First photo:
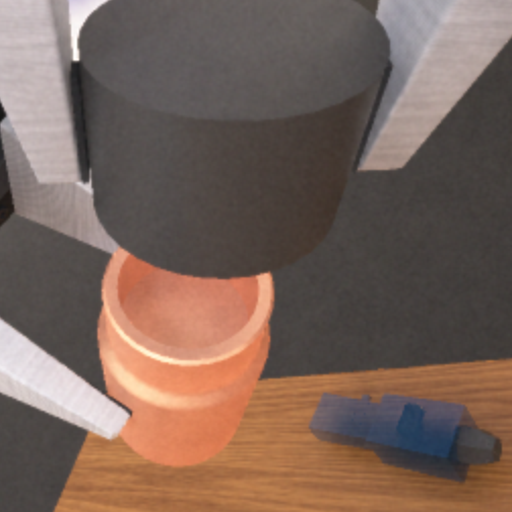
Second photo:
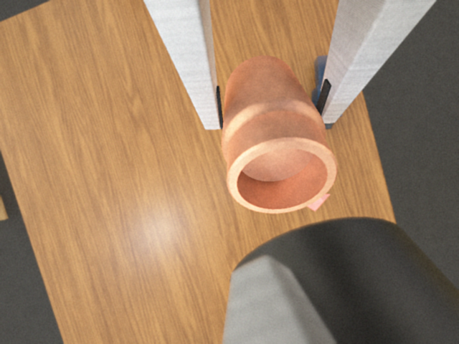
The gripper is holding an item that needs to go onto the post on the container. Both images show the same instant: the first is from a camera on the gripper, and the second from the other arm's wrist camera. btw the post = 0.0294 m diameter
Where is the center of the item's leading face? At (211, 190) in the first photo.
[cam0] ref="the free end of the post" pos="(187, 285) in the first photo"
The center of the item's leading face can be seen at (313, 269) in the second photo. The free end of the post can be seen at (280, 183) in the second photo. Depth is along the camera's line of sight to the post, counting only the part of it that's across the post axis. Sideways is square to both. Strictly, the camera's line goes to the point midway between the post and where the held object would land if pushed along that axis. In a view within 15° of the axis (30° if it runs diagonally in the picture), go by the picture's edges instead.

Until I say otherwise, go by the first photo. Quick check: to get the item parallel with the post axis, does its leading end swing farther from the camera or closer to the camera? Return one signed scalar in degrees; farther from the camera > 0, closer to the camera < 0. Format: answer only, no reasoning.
9.0

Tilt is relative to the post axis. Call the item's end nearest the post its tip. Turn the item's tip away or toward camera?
away

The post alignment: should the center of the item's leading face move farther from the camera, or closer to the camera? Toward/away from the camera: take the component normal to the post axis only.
closer

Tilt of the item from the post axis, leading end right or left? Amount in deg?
right, 1.1°

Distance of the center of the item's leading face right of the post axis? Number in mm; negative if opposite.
2.0

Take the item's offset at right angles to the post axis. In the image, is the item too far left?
No
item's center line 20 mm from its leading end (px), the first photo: (226, 51)
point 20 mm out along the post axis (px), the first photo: (195, 210)
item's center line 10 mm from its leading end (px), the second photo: (341, 333)
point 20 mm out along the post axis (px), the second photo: (297, 257)
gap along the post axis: 22.0 mm
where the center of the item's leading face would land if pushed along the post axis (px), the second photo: (290, 185)
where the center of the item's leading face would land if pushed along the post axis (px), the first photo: (200, 275)

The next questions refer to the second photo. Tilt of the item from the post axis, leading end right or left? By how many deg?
left, 8.8°

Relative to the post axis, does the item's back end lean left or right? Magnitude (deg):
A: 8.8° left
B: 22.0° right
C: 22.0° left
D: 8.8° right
D
